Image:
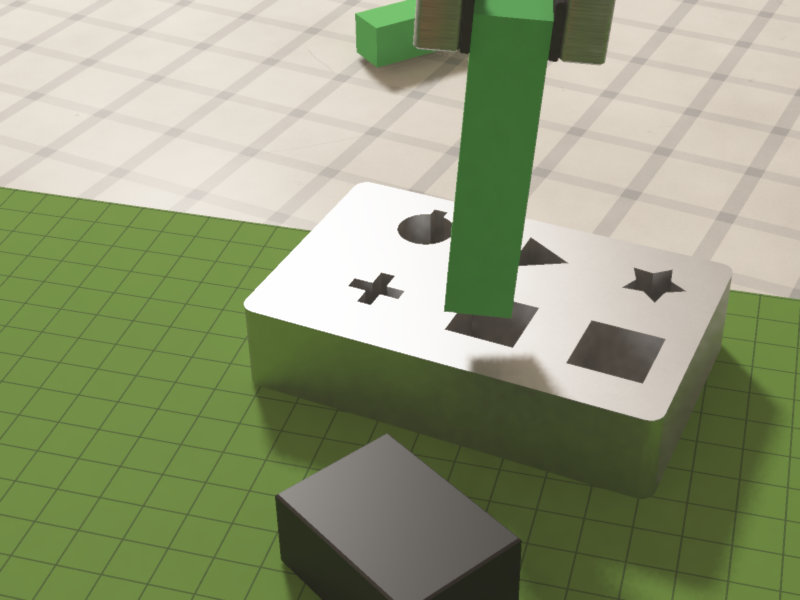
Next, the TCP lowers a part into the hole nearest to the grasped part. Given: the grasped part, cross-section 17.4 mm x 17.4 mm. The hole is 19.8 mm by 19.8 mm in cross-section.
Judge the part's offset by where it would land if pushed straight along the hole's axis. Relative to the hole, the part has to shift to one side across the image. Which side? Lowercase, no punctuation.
right

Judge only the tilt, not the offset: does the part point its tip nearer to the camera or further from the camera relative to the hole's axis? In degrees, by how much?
further, 3 degrees

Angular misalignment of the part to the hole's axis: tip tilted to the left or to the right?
left

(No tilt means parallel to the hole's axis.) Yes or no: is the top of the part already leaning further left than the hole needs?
no

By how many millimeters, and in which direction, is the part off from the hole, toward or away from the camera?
8.2 mm toward the camera

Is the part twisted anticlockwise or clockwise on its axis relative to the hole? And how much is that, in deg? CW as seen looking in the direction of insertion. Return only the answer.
anticlockwise, 21 degrees

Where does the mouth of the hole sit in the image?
[492, 318]

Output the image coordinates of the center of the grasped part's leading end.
[478, 294]

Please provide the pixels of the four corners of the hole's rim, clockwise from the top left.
[472, 290], [539, 307], [513, 348], [444, 329]

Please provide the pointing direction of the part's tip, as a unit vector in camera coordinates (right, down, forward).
[-0.06, 0.78, 0.63]

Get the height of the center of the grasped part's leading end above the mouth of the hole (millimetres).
13.9 mm

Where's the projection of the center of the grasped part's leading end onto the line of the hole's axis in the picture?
[493, 276]

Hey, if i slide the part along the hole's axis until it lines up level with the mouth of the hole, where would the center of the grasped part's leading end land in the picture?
[477, 336]

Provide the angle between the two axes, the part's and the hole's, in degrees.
5 degrees
